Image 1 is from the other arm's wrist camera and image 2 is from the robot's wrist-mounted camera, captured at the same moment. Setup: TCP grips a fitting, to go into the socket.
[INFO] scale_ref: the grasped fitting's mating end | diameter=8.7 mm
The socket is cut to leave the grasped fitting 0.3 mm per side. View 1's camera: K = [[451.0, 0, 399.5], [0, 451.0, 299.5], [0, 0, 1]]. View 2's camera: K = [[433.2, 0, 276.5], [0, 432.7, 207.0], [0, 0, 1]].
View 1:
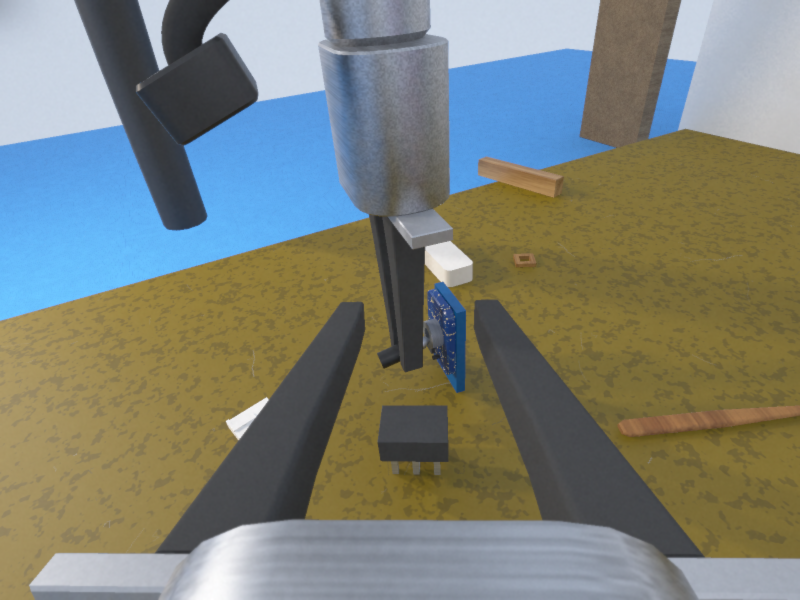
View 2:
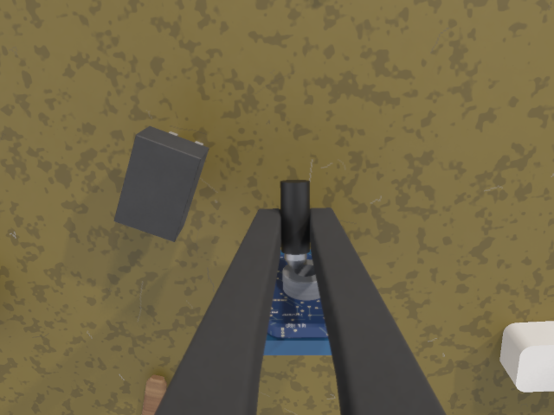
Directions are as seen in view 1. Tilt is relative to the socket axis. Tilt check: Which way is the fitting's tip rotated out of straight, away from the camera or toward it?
The tip is rotated 8° toward the camera.

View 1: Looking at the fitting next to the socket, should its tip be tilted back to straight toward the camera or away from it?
Its tip should be tilted back away from the camera.

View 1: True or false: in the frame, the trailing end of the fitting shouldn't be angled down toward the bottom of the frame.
True

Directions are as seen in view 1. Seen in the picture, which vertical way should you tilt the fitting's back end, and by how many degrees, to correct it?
Up, 8°

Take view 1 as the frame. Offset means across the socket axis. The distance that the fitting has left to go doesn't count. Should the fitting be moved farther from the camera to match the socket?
Yes

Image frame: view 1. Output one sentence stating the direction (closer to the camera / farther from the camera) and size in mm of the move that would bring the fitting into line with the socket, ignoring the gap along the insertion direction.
Move it 2.7 mm farther from the camera.

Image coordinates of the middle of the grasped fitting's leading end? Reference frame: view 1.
(428, 339)

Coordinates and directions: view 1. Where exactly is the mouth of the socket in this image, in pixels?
(427, 335)

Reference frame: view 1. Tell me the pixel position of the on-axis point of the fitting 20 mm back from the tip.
(399, 352)

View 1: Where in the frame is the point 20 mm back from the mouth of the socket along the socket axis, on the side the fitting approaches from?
(398, 343)

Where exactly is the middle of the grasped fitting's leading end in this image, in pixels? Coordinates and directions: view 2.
(295, 267)

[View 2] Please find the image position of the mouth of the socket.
(306, 270)

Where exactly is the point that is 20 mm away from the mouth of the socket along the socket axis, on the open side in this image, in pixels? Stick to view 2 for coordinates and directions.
(305, 222)

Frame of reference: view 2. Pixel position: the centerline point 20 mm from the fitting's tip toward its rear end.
(295, 216)

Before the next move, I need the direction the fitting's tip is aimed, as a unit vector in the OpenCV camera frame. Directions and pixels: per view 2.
[0.02, 0.99, 0.17]

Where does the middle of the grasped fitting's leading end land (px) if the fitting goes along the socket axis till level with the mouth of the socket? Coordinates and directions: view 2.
(295, 269)

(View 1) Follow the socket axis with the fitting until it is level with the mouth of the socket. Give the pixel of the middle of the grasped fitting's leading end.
(429, 339)

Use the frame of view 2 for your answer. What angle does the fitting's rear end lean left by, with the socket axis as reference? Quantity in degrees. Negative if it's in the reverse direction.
0

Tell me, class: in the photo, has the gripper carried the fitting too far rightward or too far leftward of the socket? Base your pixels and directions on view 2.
It has carried it too far leftward.

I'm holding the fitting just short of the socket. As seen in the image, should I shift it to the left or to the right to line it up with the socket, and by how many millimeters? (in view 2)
To the right, 4.0 mm
